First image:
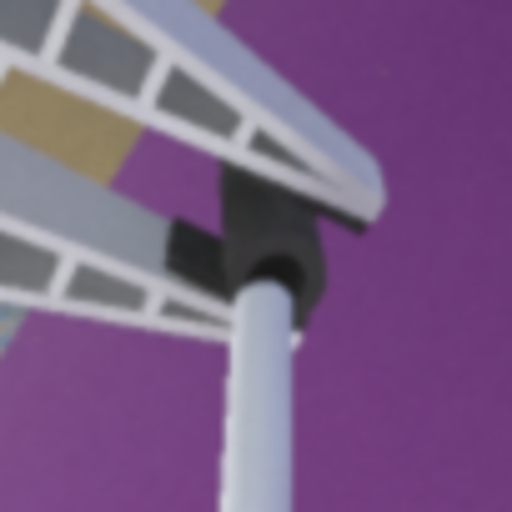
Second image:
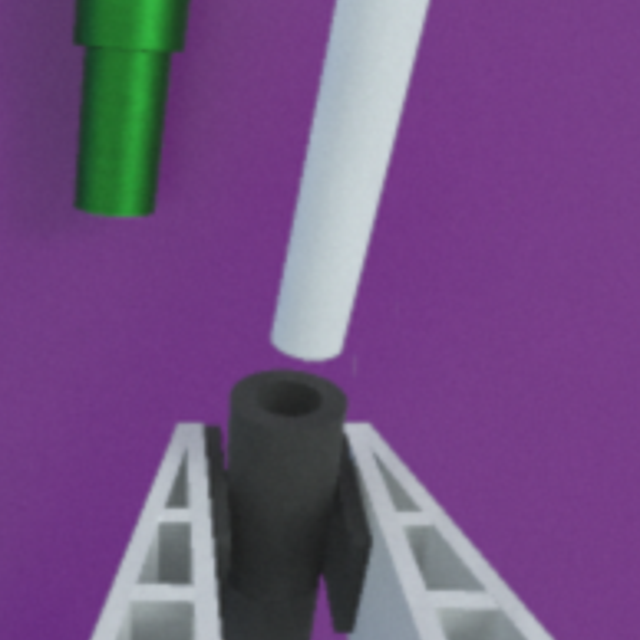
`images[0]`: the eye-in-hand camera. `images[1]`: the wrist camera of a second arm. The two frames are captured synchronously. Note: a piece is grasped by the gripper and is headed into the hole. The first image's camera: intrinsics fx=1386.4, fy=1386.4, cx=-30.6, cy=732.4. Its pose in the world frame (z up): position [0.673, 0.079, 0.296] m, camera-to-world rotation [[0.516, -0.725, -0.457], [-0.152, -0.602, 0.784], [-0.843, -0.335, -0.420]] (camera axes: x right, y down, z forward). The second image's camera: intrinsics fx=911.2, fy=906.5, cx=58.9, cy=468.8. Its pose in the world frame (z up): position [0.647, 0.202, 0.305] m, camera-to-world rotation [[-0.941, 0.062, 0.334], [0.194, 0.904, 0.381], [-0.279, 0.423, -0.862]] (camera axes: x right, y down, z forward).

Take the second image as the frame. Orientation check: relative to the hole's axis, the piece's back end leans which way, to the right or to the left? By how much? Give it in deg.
right, 5 degrees
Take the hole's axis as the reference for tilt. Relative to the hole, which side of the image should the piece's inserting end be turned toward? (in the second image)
Right
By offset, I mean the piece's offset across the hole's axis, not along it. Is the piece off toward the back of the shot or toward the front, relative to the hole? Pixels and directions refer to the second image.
Toward the front
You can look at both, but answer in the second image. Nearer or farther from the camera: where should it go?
farther
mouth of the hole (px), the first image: (276, 281)
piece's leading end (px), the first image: (262, 309)
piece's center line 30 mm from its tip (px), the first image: (257, 457)
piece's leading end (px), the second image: (306, 341)
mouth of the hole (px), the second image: (288, 398)
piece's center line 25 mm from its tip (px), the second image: (367, 68)
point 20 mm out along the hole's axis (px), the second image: (308, 209)
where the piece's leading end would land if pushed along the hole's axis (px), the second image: (298, 407)
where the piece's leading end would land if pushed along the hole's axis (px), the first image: (259, 281)
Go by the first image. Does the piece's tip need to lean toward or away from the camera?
It needs to lean away from the camera.
